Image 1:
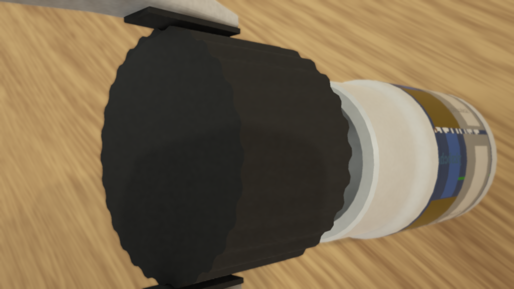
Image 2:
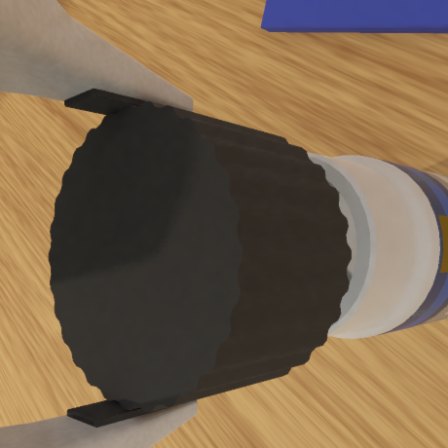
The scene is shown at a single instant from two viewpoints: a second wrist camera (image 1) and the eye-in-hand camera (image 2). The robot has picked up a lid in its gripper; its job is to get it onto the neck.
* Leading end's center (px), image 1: (263, 153)
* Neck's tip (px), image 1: (305, 160)
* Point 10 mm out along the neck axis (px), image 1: (273, 161)
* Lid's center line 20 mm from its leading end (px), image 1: (179, 156)
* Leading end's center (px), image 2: (240, 256)
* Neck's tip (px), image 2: (287, 246)
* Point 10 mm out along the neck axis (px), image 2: (252, 245)
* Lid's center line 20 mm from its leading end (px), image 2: (149, 255)
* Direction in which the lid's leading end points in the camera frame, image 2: [0.69, 0.02, 0.73]
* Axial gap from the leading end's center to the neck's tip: 13 mm
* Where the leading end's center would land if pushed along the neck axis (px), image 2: (286, 255)
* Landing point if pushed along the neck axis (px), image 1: (305, 152)
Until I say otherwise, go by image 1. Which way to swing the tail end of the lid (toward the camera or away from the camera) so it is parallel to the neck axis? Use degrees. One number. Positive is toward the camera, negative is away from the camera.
1.1
